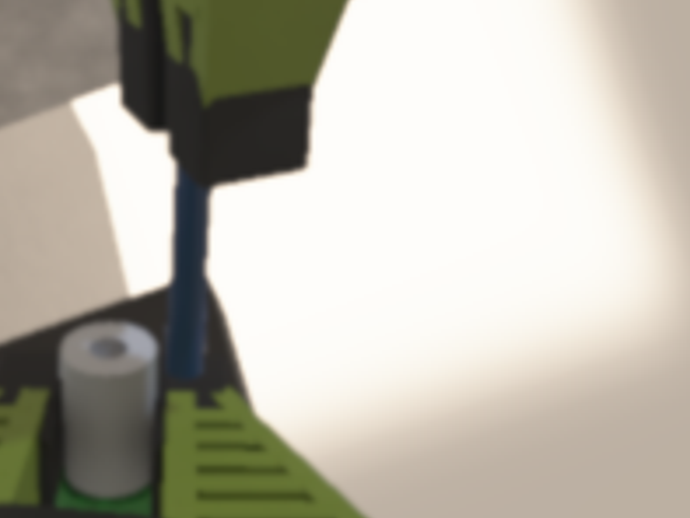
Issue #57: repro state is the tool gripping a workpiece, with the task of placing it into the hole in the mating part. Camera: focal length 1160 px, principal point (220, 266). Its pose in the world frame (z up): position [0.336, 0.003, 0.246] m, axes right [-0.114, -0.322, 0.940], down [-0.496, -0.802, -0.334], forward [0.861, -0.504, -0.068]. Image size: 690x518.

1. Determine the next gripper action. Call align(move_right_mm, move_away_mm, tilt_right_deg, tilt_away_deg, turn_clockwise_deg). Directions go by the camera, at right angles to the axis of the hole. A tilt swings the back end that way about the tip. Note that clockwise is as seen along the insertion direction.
align(-9.5, 7.7, -1, -1, 0)
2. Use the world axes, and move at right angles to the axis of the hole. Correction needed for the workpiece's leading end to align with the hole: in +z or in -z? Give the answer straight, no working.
-z
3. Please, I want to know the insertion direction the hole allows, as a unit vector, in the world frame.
[0.00, -0.93, -0.36]
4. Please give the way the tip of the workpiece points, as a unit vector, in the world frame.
[-0.01, -0.93, -0.38]
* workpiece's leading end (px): (184, 368)
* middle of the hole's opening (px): (108, 348)
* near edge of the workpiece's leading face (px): (184, 379)
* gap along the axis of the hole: 2.1 mm
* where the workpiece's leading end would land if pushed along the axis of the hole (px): (184, 382)
